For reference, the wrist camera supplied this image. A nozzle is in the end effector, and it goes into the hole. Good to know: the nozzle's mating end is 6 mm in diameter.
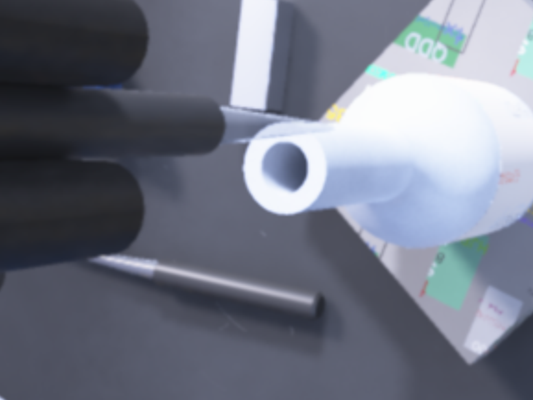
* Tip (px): (332, 127)
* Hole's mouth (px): (284, 167)
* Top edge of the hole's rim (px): (284, 140)
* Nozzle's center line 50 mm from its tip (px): (180, 124)
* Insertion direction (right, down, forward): [0.38, 0.03, 0.92]
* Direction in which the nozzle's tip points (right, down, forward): [0.38, 0.03, 0.92]
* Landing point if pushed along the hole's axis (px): (337, 128)
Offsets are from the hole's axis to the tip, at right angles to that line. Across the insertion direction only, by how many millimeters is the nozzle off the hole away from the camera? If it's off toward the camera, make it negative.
-11 mm
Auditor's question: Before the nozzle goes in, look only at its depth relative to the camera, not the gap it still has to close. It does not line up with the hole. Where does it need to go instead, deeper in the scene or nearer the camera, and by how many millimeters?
Deeper in the scene, 11 mm
